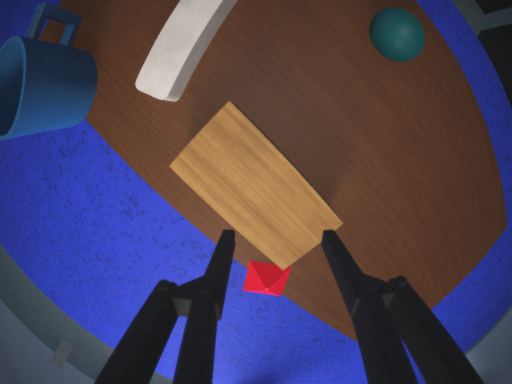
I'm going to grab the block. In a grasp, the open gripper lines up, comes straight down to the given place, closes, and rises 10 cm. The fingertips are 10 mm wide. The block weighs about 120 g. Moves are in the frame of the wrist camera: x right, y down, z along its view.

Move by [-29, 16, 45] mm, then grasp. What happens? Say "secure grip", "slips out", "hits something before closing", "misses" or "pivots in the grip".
hits something before closing

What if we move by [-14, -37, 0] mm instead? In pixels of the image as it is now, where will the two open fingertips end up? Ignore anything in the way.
[208, 169] and [297, 169]

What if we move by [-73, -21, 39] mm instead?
[145, 196] and [203, 196]

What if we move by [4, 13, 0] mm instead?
[241, 261] and [326, 260]

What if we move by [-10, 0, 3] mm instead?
[216, 236] and [302, 237]

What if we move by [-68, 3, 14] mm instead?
[136, 233] and [203, 238]

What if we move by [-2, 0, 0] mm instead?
[231, 238] and [319, 238]

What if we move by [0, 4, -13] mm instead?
[232, 251] and [328, 251]
